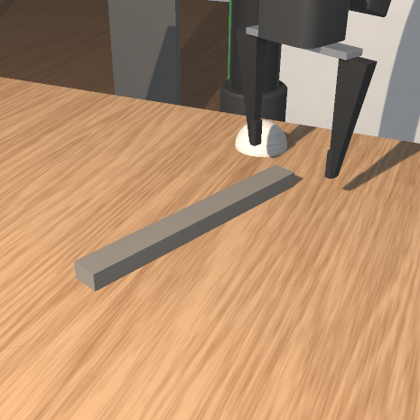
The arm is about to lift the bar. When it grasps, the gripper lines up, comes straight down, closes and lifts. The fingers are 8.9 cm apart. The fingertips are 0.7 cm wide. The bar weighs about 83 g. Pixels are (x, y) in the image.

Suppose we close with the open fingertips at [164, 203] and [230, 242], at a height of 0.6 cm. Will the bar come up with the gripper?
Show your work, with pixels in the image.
Way in: clear.
The fingers overlap it by 0.9 cm from their tips.
Width at the pads: 2.4 cm
Once gripped, the pads press on it head-on.
Weight: about 83 g
Center of mass: [198, 219], 0.3 cm horizontally from the middle of where it's gripped
The pads can hold that.
Answer: Yes
